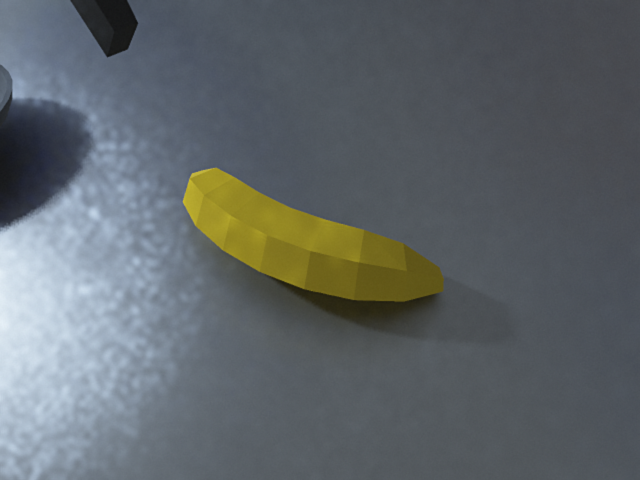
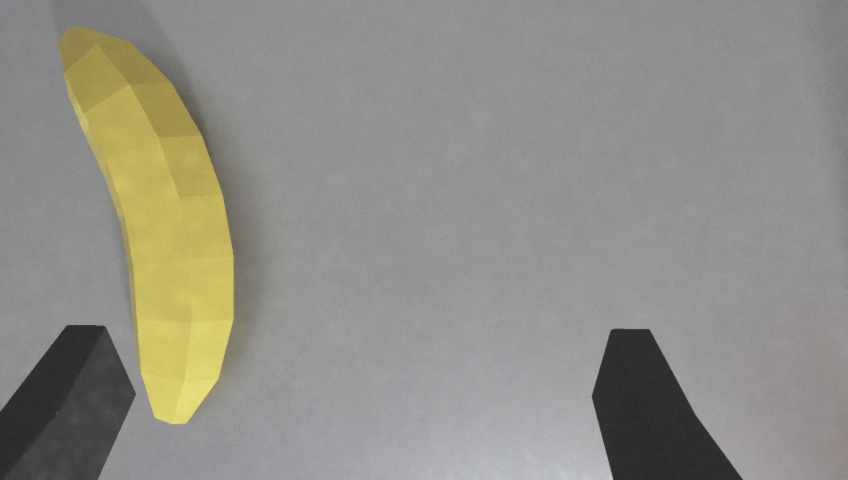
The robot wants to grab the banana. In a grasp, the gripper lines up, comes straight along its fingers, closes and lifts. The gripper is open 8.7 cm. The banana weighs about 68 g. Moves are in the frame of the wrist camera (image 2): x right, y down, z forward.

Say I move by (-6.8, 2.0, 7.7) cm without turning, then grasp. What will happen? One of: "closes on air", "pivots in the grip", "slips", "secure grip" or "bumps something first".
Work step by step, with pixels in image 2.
Open fingertips: (23, 376) and (308, 378)
Their height above the table: 1.9 cm
Way in: clear.
The fingers overlap it by 0.4 cm from their tips.
They meet a corner or a slope.
That's too steep for friction to hold.
Answer: slips
